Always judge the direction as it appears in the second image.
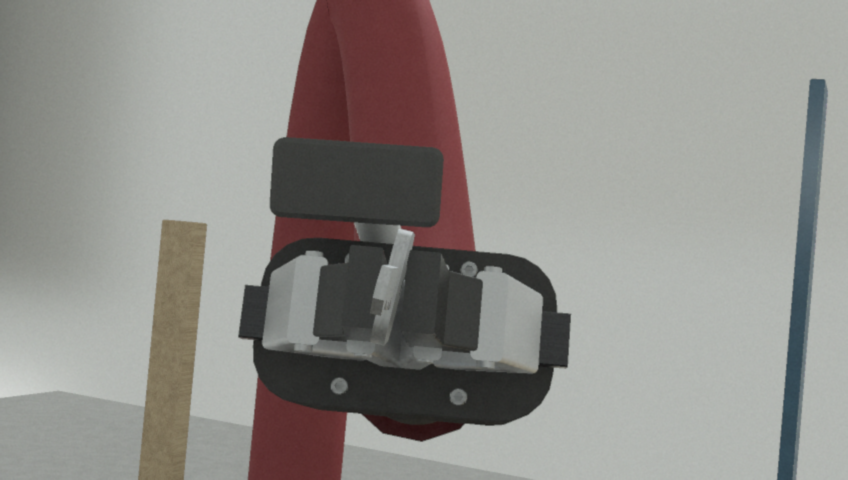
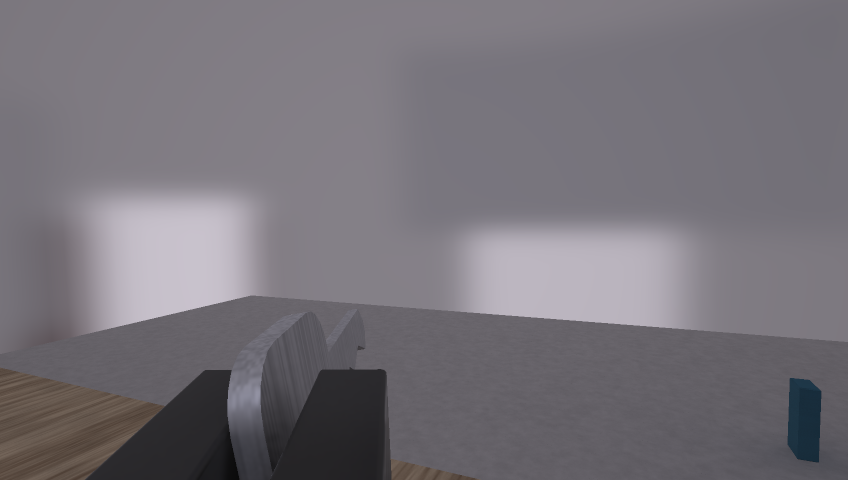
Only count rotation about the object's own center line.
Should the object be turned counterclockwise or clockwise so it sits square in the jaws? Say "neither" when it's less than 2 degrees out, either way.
clockwise
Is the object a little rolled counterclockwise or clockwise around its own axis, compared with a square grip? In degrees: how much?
counterclockwise, 9 degrees
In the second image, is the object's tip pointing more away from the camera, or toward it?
away
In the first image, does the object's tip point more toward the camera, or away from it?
toward
